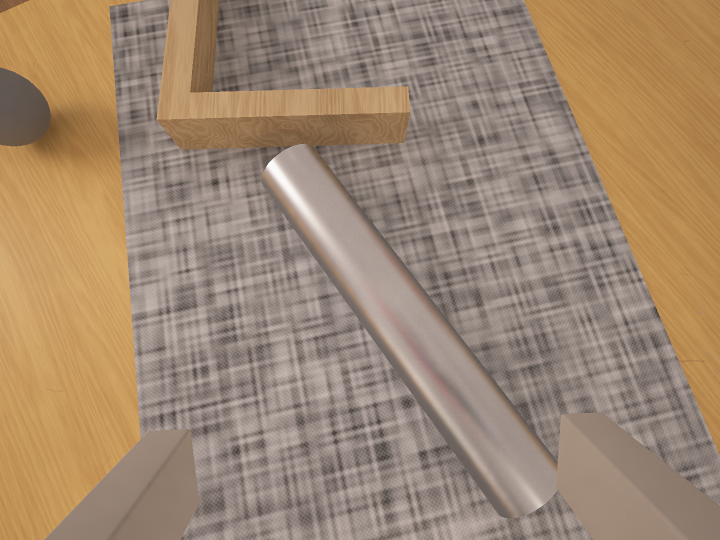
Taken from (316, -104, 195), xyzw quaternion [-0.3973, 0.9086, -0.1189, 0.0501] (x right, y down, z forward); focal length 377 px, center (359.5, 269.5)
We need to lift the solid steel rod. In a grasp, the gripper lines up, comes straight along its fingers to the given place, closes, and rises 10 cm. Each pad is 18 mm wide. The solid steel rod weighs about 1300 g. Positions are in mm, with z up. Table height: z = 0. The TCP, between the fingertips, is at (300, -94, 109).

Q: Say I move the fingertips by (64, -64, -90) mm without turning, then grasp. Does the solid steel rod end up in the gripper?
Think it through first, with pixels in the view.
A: Open fingertips: (298, 222) and (449, 217)
Their height above the table: 19 mm
Way in: a finger hits the solid steel rod at (294, 206).
Answer: No
